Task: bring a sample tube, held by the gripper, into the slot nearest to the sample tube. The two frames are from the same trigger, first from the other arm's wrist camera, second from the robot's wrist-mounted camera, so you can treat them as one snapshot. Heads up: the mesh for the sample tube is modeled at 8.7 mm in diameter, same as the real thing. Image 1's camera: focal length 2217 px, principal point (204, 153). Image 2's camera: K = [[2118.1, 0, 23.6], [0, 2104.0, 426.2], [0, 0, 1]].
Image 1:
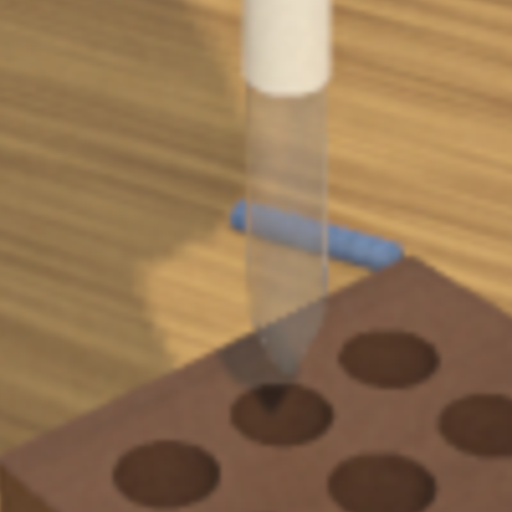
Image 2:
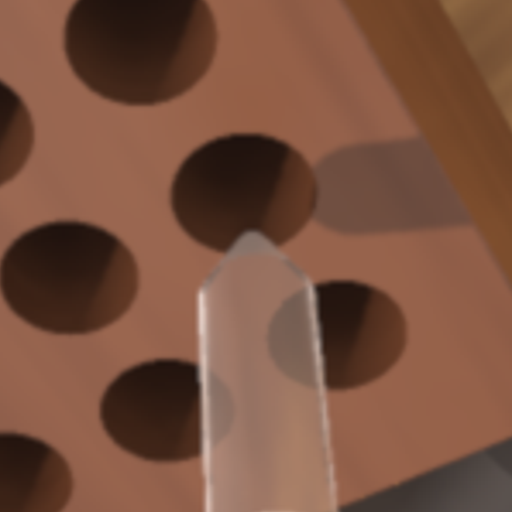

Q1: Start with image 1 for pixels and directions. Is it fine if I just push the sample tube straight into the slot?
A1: Yes. It's lined up and straight, so slide it straight in.
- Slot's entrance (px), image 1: (281, 414)
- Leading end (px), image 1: (286, 367)
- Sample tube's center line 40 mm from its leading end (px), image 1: (286, 49)
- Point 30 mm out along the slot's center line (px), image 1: (283, 187)
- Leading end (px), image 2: (252, 243)
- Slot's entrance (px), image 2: (243, 195)
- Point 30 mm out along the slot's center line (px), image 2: (256, 431)
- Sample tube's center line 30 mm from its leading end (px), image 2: (270, 492)
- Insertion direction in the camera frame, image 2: [0.05, -0.63, 0.77]
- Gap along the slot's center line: 6.0 mm
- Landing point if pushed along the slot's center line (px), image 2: (249, 201)
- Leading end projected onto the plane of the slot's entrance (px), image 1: (286, 411)

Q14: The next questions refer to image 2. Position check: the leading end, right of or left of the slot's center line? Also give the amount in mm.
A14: Right, 0.5 mm
